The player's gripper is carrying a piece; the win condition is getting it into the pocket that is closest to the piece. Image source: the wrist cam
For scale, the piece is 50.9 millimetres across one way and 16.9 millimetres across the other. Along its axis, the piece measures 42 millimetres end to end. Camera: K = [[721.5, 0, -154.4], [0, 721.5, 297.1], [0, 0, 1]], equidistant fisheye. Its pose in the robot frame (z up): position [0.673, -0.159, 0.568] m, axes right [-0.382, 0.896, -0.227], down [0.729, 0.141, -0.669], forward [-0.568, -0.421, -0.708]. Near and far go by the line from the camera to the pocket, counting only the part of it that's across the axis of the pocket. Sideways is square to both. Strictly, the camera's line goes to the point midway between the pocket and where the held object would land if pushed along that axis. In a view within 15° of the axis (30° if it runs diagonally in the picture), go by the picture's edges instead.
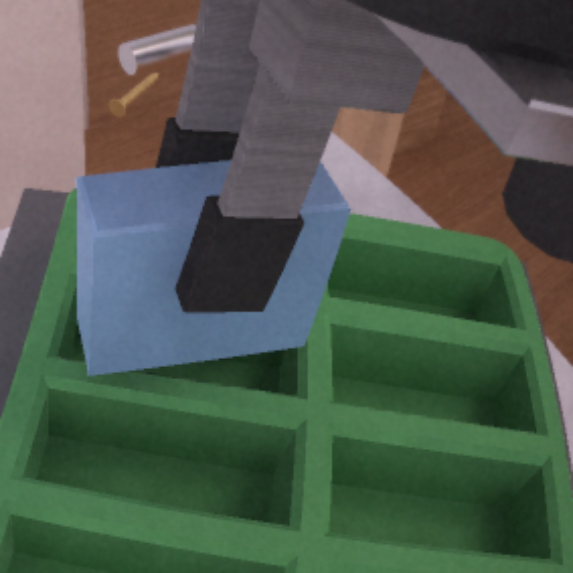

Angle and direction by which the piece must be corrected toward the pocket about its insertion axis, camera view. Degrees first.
20.0° clockwise

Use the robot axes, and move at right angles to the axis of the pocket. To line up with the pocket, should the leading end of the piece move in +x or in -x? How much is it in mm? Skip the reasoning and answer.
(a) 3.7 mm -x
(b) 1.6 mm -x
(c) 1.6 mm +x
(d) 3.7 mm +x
a

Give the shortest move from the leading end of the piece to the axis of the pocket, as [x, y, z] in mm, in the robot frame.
[-3.7, -1.5, 0.0]

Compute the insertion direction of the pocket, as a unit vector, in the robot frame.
[0.00, 0.00, -1.00]

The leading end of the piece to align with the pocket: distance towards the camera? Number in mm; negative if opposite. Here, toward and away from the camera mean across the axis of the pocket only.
-3.6

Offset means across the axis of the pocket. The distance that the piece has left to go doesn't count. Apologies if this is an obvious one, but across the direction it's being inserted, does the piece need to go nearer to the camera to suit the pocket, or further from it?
further

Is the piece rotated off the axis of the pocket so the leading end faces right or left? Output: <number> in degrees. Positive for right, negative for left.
0.0

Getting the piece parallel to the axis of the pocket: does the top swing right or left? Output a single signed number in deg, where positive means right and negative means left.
0.0

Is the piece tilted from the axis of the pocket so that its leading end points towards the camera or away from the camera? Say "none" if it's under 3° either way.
none

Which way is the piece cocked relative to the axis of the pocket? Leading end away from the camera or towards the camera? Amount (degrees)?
0.0°
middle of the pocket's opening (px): (184, 332)
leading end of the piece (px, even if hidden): (191, 333)
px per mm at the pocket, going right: 4.2
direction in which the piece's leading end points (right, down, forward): [0.23, 0.67, 0.71]
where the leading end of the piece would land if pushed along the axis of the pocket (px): (188, 345)
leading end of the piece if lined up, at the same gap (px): (186, 320)
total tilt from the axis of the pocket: 0.0°
